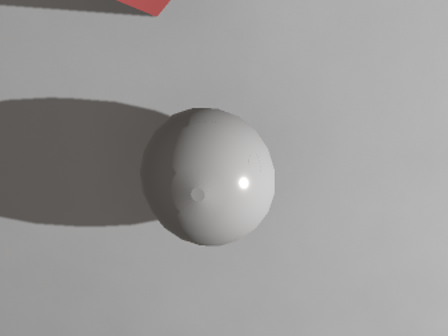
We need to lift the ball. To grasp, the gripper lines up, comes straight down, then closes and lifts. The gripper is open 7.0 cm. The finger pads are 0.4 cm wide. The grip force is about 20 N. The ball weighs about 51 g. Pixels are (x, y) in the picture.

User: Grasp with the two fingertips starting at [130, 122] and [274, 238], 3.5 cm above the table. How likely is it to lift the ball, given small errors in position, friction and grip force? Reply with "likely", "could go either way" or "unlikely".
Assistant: could go either way
